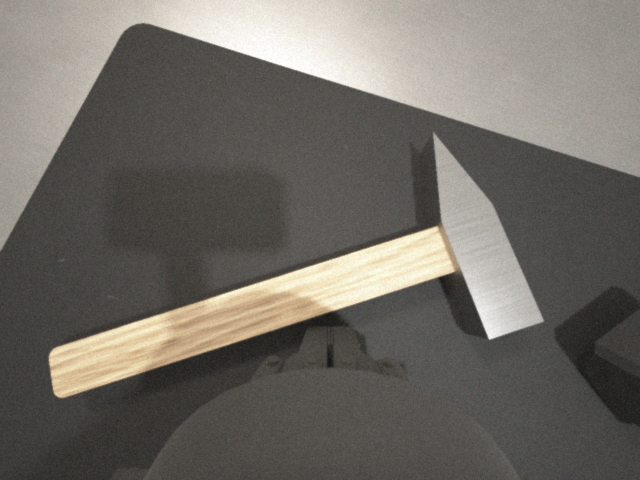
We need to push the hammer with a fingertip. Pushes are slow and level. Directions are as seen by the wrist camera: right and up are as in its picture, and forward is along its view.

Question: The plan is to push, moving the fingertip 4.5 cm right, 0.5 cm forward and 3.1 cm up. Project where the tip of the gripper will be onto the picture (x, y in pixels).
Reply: [424, 269]

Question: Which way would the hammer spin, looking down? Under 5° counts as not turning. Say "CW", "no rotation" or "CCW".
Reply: CW

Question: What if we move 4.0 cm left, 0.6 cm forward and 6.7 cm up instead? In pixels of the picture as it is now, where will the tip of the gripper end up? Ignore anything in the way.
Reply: [248, 196]
